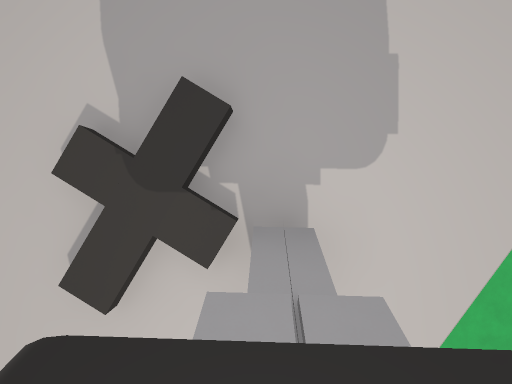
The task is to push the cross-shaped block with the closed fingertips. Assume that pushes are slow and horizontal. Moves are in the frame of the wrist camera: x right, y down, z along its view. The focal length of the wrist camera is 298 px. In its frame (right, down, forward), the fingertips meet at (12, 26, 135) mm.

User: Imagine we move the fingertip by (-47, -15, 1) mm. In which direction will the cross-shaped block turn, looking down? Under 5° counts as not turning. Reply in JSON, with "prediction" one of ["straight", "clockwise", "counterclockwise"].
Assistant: {"prediction": "straight"}
